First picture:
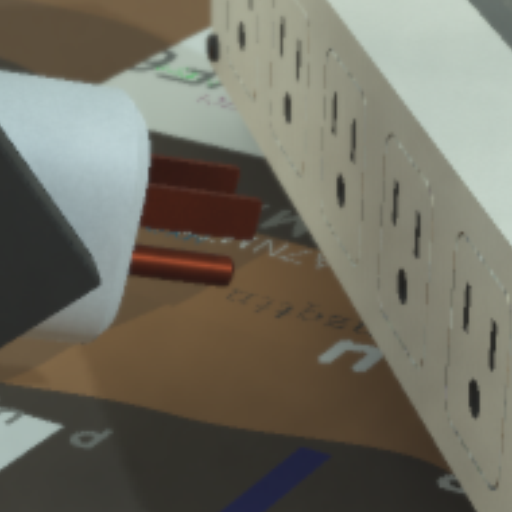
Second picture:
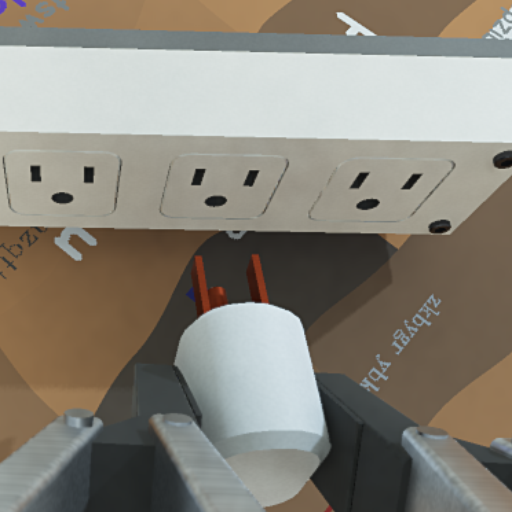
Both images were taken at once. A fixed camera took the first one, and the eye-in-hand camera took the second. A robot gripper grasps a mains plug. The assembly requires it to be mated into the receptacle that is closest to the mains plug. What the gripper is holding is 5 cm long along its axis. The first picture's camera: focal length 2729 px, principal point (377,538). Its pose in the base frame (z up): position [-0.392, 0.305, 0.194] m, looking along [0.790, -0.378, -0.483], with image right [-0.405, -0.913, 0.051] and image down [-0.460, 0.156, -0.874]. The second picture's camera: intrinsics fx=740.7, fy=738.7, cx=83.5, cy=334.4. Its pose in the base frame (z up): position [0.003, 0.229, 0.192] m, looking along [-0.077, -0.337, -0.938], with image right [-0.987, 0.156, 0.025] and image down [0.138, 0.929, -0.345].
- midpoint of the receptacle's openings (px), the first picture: (404,250)
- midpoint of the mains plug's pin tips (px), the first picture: (238,235)
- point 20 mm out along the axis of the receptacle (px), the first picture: (274,257)
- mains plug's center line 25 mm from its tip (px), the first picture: (76,214)
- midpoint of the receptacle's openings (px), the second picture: (220,189)
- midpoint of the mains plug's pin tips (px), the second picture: (219,276)
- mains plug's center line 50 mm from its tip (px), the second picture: (256,482)
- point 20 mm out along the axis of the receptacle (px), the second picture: (225,262)
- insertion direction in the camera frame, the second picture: [0.01, -0.94, 0.35]
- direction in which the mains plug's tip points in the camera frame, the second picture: [-0.05, -0.85, 0.53]
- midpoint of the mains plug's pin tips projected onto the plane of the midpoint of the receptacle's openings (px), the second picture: (214,182)
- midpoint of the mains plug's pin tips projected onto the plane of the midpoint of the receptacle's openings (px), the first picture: (401,227)
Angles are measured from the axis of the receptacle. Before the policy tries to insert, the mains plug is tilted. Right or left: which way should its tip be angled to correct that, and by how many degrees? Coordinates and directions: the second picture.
Right, 5 degrees
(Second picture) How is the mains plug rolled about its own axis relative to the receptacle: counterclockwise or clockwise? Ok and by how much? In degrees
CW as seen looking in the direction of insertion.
0°
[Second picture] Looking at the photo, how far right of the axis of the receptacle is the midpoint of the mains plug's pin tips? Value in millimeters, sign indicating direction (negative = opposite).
-1.4
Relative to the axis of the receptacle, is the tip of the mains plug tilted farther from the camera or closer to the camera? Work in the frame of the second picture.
farther
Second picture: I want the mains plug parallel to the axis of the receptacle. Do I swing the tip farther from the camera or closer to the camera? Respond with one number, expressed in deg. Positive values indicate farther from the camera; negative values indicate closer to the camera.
-11
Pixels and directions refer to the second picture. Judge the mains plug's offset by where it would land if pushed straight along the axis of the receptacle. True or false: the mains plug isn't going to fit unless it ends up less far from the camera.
False
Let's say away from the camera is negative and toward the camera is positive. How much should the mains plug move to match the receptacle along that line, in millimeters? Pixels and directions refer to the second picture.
-3.3 mm
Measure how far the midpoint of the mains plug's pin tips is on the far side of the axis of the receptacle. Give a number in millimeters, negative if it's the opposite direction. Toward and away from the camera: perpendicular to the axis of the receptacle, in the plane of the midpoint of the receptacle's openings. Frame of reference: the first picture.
0.8
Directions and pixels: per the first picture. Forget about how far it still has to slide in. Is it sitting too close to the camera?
No
